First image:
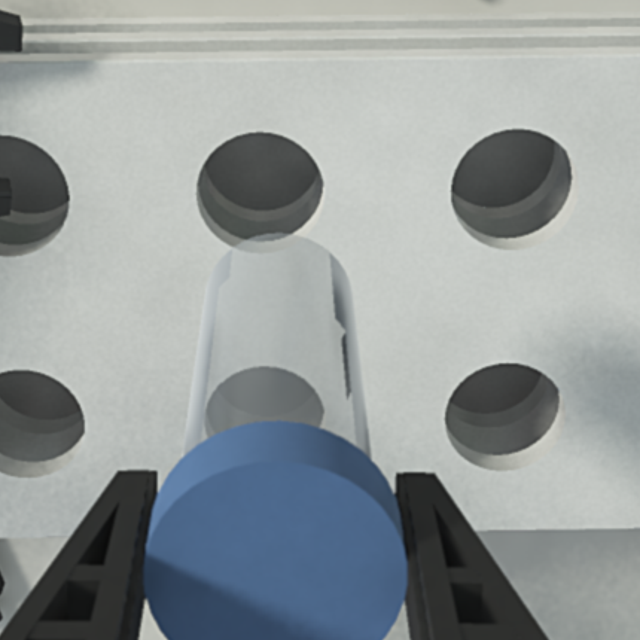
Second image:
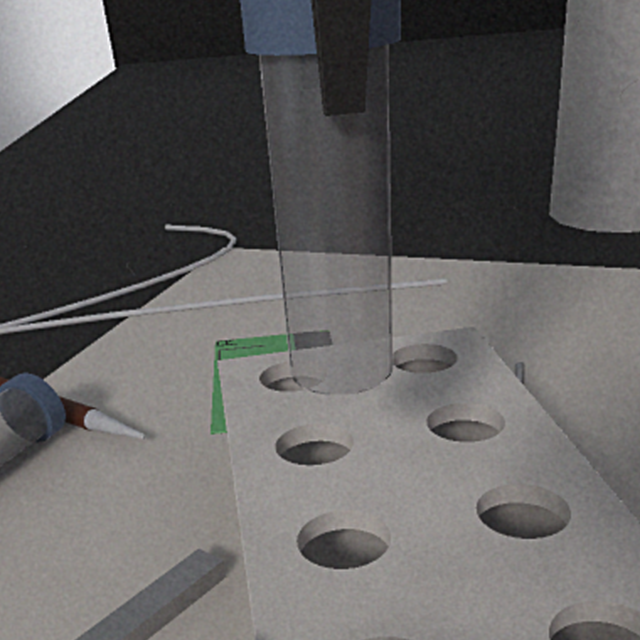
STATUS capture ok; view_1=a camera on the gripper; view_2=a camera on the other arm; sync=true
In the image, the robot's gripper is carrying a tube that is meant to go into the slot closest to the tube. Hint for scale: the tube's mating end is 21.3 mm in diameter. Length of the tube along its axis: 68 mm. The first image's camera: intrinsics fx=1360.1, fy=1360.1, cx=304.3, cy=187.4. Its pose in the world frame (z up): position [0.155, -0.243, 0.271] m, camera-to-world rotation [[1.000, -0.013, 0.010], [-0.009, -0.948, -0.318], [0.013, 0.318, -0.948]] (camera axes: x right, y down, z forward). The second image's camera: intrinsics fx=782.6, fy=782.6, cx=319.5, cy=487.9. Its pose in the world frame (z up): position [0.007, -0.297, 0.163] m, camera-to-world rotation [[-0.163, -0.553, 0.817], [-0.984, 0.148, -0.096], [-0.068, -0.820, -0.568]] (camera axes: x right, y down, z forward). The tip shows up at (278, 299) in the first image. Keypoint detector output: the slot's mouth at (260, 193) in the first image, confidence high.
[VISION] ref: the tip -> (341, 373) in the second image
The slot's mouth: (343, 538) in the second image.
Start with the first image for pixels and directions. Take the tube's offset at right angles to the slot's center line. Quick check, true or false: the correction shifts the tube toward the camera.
True

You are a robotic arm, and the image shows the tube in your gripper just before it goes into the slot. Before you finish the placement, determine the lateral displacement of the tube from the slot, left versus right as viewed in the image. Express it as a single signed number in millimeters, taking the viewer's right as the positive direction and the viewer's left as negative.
+3 mm

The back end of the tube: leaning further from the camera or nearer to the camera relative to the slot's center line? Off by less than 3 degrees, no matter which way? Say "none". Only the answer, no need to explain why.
none

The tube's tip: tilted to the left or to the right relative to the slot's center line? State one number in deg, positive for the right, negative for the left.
0.0
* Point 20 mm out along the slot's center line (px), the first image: (258, 234)
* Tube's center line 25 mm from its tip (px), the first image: (277, 378)
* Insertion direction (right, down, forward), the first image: [-0.01, -0.32, 0.95]
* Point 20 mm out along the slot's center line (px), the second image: (339, 467)
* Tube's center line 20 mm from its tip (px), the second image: (336, 280)
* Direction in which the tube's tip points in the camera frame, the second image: [0.07, 0.82, 0.57]
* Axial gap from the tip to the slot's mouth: 4.1 cm
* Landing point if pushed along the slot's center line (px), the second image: (350, 528)
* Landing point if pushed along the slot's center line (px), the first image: (280, 206)
